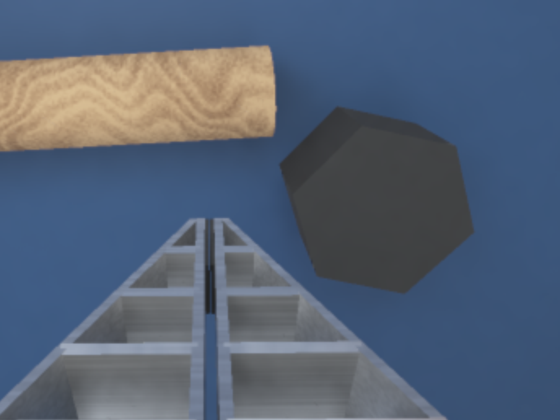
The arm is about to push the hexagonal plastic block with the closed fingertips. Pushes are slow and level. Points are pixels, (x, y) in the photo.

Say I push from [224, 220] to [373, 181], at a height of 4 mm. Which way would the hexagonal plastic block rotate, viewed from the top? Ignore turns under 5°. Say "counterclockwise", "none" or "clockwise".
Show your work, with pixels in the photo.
In the photo, it goes mostly right.
The center of mass is at [369, 195]. Projected to the push's height, it's at [359, 184].
The push's line passes through the center of mass.
Pushing right, through the center of mass, slides it with almost no turn.
Answer: none
